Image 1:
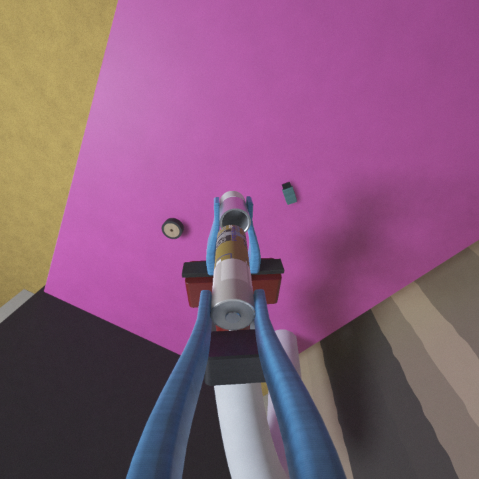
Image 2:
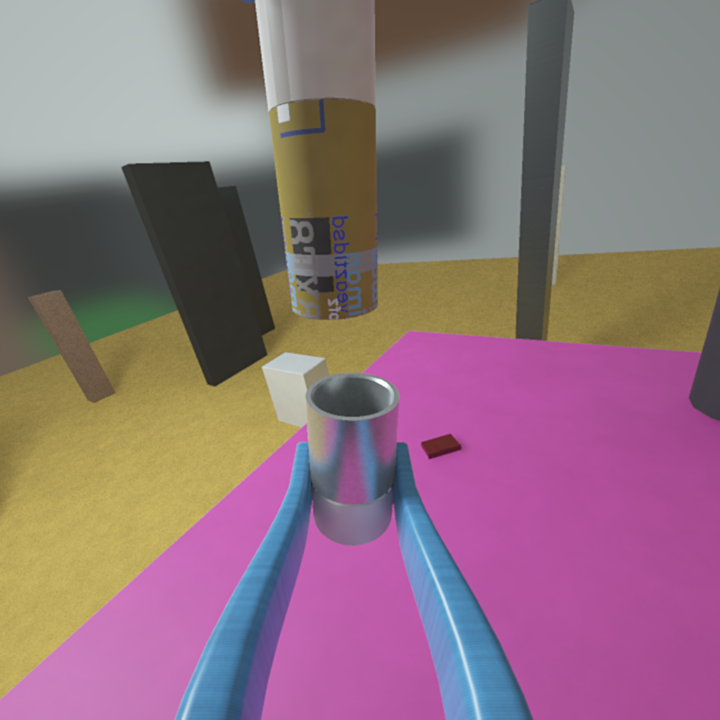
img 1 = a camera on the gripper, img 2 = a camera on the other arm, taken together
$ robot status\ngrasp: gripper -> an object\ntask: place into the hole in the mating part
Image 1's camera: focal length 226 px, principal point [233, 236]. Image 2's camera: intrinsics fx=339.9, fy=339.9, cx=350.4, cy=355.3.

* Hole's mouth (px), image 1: [235, 222]
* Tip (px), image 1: [231, 237]
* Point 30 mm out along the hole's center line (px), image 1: [237, 241]
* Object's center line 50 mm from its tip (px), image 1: [232, 285]
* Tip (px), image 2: [335, 307]
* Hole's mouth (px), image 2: [352, 393]
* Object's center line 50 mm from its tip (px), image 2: [318, 47]
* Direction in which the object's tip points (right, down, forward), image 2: [0.04, 0.91, 0.42]
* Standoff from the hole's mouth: 24.3 mm
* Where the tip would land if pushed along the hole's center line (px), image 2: [337, 392]
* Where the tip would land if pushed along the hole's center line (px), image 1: [230, 222]
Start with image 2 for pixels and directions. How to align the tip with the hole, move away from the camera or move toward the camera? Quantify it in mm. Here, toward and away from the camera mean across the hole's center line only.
Toward, 0.6 mm
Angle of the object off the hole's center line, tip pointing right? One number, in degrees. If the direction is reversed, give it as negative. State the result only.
2.3
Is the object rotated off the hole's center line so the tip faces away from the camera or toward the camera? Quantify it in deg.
Away, 1.1°
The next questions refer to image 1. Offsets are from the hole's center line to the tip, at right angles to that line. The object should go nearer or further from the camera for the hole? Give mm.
Further, 1.0 mm.
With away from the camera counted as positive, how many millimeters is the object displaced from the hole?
-1.0 mm
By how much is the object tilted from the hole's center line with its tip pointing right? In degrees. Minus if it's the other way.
2.4
